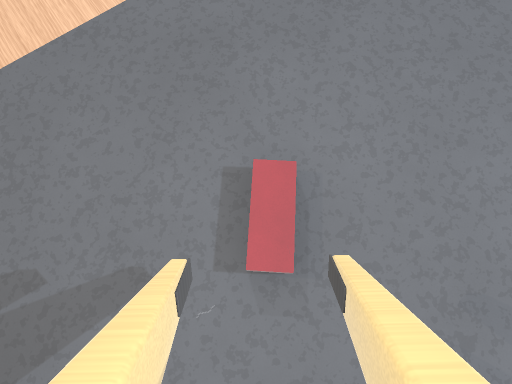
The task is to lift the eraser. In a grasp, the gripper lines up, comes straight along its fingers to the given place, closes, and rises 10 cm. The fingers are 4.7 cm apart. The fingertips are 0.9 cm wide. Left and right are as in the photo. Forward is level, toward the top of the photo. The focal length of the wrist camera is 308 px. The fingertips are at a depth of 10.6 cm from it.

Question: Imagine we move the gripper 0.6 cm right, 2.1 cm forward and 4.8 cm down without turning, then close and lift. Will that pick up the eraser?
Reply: Yes.

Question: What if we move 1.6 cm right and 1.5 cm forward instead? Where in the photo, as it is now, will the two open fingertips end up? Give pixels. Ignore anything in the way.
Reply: (237, 225) and (369, 221)

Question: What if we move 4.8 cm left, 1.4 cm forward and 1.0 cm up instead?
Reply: (42, 222) and (185, 218)
